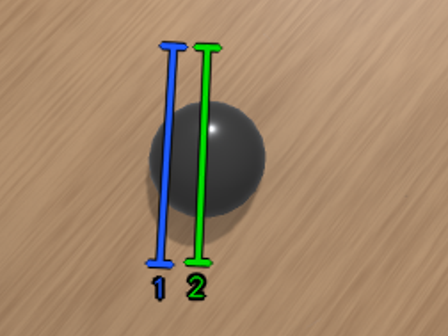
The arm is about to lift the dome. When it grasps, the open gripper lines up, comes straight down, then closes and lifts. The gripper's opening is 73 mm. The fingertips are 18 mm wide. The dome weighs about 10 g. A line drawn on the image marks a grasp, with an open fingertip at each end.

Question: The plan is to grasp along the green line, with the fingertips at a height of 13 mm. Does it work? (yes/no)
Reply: no
